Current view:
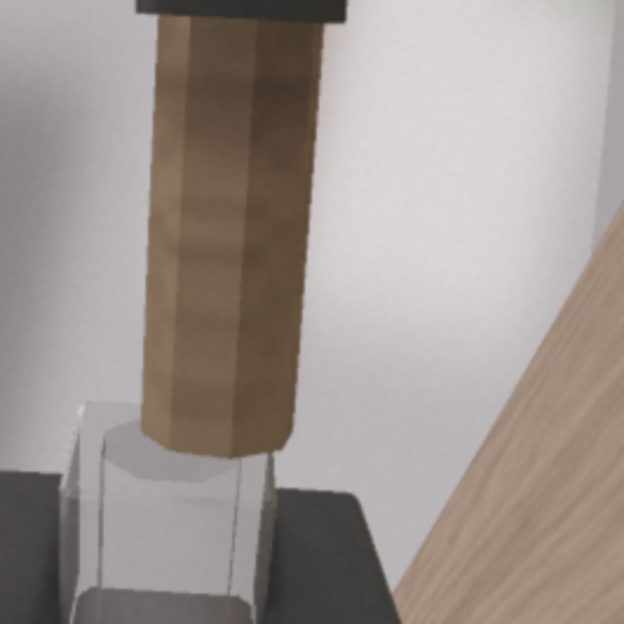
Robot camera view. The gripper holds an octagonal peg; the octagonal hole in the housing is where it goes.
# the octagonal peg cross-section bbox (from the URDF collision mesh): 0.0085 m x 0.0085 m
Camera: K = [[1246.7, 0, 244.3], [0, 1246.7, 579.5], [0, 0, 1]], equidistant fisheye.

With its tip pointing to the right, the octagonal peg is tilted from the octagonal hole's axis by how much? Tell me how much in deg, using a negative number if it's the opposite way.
1.0
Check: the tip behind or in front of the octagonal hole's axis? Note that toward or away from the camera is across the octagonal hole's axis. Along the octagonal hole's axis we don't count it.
In front
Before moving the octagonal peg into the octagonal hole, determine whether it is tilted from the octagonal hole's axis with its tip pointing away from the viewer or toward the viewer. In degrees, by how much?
Toward, 7.2°
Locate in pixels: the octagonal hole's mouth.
[172, 447]
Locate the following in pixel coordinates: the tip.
[217, 431]
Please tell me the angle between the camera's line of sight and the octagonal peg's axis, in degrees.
70.4°
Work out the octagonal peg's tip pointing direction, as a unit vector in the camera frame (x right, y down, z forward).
[-0.06, 0.89, 0.44]
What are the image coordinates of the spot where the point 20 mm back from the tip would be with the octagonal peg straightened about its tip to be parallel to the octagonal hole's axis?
[244, 100]
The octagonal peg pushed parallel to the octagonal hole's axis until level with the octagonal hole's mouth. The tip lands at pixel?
[213, 491]
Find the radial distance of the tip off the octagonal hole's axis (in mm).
6 mm
